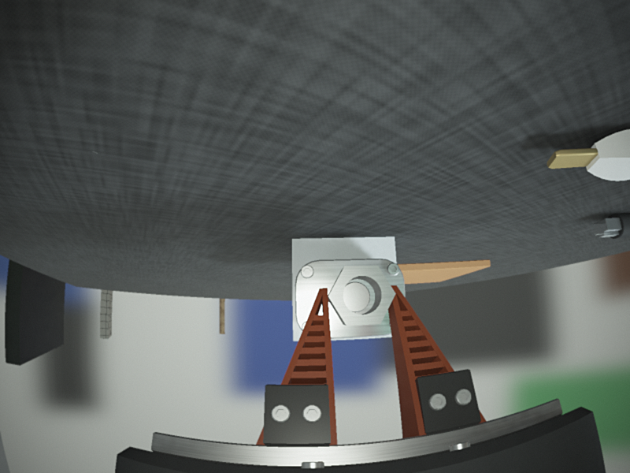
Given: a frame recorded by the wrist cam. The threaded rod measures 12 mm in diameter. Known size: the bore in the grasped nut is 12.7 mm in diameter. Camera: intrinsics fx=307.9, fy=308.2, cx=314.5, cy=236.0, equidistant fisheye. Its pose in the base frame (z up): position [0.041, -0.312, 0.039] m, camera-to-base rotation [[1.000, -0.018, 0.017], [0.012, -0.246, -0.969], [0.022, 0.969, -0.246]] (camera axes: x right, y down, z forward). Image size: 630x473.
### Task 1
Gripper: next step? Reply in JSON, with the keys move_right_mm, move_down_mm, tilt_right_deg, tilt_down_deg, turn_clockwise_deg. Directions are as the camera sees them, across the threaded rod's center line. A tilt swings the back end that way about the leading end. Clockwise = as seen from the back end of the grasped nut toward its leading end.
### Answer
{"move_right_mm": 0.0, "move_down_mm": -0.3, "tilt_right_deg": -1, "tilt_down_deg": 0, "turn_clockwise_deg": 0}

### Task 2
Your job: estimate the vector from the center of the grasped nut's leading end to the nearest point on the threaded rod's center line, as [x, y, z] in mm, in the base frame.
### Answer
[0.0, 0.0, -0.3]

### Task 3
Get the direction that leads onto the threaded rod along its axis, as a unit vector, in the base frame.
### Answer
[0.00, -1.00, 0.00]

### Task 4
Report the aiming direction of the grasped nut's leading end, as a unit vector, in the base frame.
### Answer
[-0.01, -1.00, 0.00]
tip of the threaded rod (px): (355, 297)
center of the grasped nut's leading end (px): (357, 296)
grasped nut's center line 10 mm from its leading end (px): (362, 295)
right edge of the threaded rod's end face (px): (370, 296)
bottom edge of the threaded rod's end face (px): (355, 312)
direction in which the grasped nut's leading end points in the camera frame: [-0.02, 0.25, 0.97]

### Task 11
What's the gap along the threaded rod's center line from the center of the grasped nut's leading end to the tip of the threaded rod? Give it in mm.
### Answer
Hard to tell from nearly end-on: about 0 to 13 mm. A look from the side would settle it.
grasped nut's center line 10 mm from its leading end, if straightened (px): (362, 295)
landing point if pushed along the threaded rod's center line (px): (355, 297)
